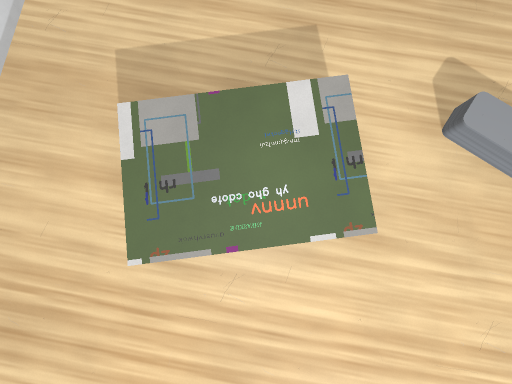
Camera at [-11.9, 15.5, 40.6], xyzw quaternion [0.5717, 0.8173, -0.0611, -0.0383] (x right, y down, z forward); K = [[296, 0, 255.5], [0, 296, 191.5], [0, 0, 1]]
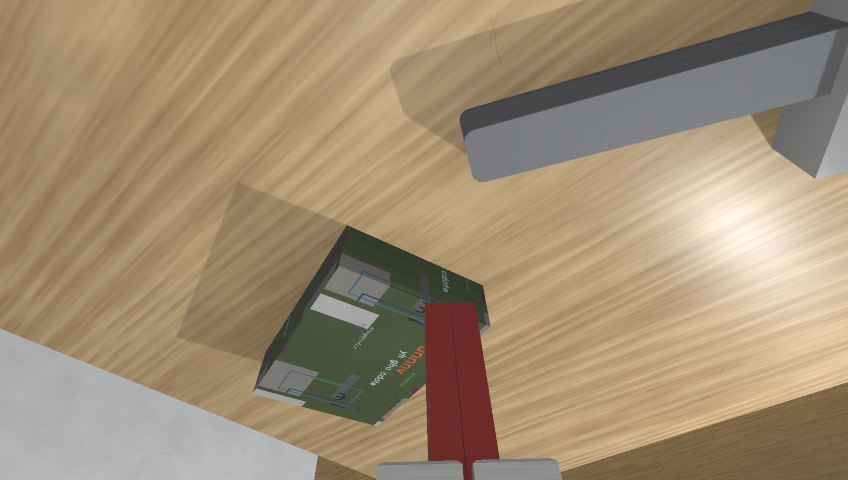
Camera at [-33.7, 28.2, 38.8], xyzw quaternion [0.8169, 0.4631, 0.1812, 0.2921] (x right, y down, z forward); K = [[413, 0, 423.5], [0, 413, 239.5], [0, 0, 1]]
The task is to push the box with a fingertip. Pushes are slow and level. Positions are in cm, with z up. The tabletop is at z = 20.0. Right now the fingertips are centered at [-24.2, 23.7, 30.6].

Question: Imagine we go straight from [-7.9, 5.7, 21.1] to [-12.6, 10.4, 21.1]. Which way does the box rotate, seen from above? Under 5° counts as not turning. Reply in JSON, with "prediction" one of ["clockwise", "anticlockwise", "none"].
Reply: {"prediction": "none"}
